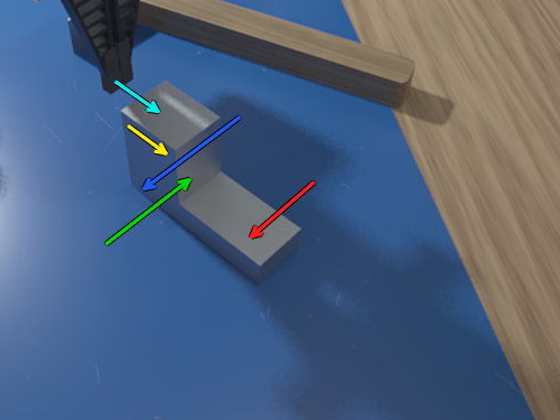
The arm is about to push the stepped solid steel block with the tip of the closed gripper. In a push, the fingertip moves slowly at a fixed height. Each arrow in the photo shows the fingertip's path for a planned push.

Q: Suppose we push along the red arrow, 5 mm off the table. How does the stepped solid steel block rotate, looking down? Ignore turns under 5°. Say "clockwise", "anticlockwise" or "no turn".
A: clockwise
